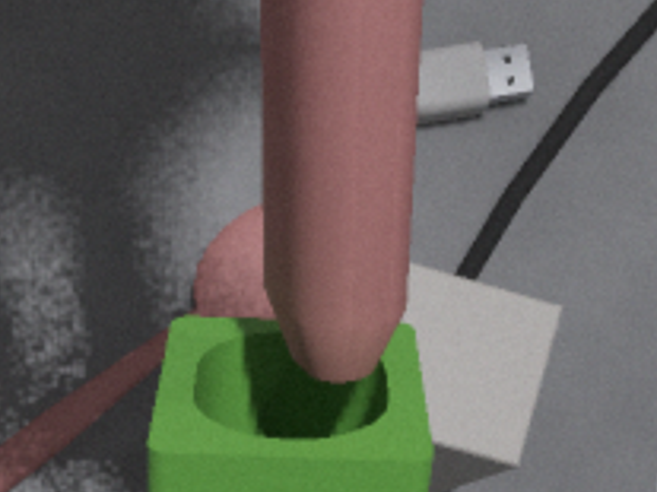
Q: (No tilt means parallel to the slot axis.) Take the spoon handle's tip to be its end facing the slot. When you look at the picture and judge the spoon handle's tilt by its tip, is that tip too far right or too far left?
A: The tip is too far right.
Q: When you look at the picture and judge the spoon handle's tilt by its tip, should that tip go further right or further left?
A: The tip should go further left.
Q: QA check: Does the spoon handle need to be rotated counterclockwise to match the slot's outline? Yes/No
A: No
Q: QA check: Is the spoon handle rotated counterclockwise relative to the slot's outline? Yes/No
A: Yes
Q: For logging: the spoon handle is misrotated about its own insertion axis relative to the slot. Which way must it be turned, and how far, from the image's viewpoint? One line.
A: clockwise 22.2 degrees
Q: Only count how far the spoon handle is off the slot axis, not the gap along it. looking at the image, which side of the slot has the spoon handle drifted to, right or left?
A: right
